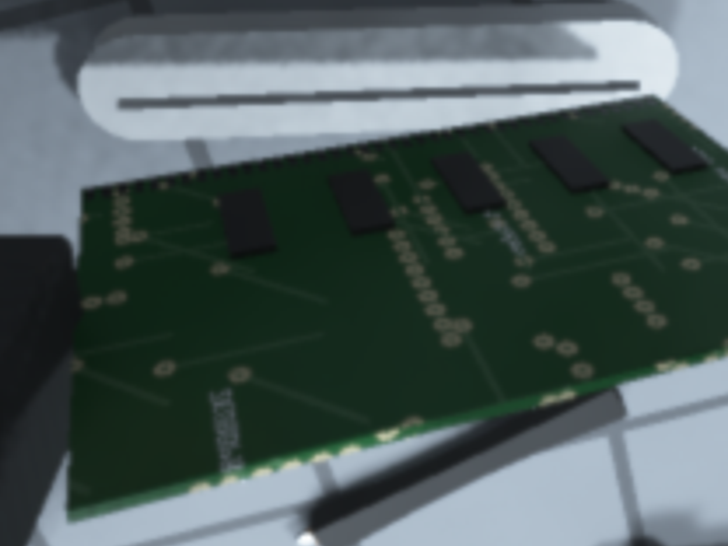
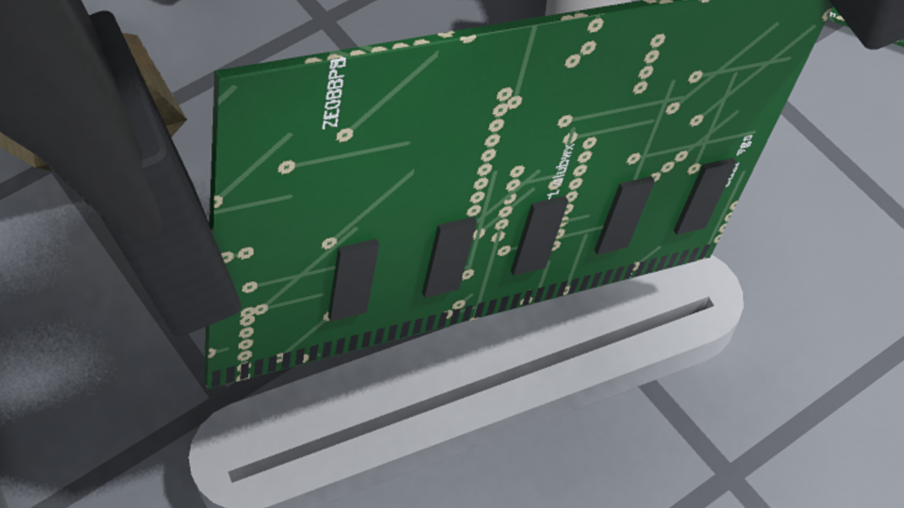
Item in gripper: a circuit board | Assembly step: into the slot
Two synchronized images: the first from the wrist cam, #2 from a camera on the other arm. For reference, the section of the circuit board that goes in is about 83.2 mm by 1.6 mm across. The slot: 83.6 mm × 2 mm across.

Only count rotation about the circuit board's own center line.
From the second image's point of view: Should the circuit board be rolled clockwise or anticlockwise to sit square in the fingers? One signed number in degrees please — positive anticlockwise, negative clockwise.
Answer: -1.7
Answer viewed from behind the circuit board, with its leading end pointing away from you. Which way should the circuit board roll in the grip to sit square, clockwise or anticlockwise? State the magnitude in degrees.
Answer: 1.7° clockwise
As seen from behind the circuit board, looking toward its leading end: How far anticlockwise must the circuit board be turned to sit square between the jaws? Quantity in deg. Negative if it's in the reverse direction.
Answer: -1.7
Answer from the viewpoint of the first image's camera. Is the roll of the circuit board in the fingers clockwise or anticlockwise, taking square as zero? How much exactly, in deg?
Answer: 1.7° anticlockwise
